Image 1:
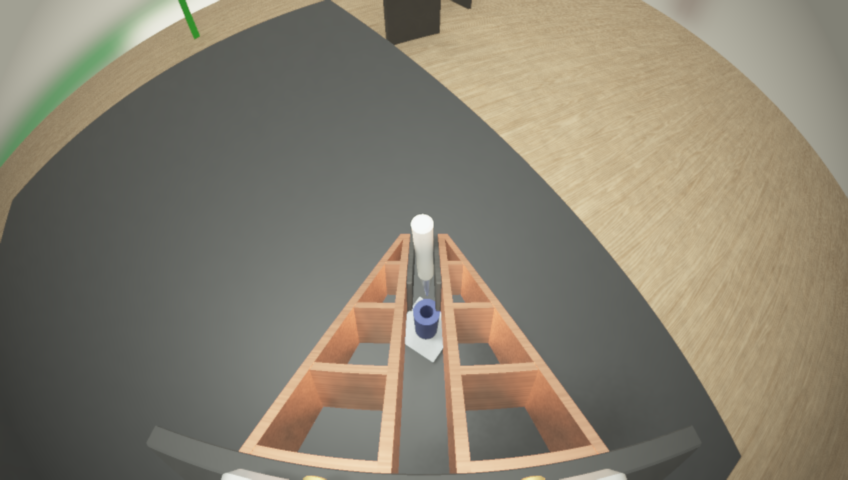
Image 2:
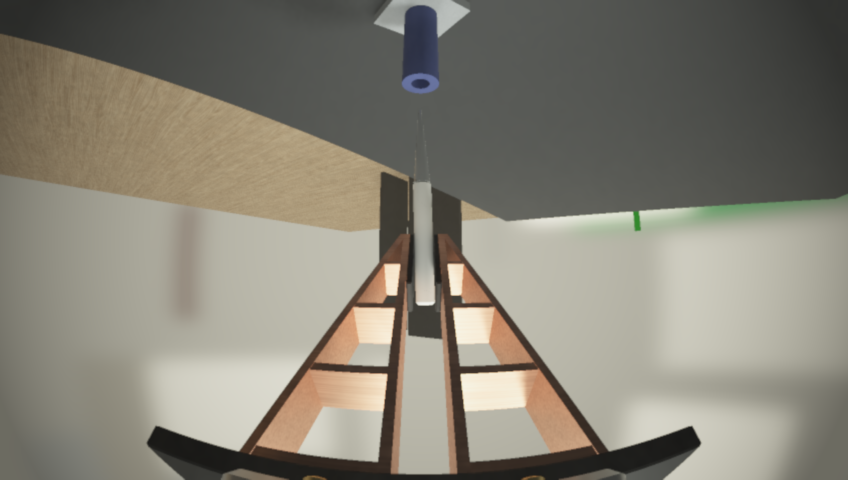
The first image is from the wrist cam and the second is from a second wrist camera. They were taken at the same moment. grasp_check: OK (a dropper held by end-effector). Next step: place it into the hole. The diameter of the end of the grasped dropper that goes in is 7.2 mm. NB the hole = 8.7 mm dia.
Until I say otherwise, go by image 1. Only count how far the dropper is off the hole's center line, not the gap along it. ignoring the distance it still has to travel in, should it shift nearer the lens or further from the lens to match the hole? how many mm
nearer the lens, 7.6 mm
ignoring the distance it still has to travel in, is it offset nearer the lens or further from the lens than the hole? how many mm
further from the lens, 7.6 mm
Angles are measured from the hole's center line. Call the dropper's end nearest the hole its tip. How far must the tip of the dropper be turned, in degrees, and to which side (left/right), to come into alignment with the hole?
2 degrees, left
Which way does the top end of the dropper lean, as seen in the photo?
Left
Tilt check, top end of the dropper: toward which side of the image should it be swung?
Right
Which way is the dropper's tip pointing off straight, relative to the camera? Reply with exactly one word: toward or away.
away
